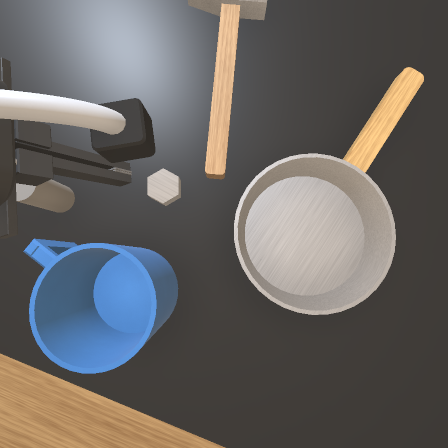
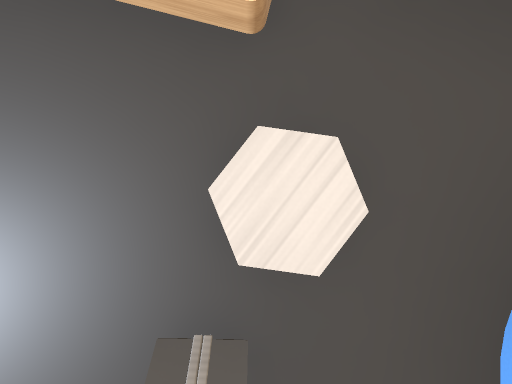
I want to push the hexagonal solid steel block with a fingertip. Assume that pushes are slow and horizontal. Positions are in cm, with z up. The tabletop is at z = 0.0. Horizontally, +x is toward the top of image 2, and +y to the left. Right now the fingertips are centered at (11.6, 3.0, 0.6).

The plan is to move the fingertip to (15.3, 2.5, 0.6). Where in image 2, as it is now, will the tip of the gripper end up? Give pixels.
(226, 203)

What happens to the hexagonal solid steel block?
It slides, and turns clockwise by about 25° (seen from above).
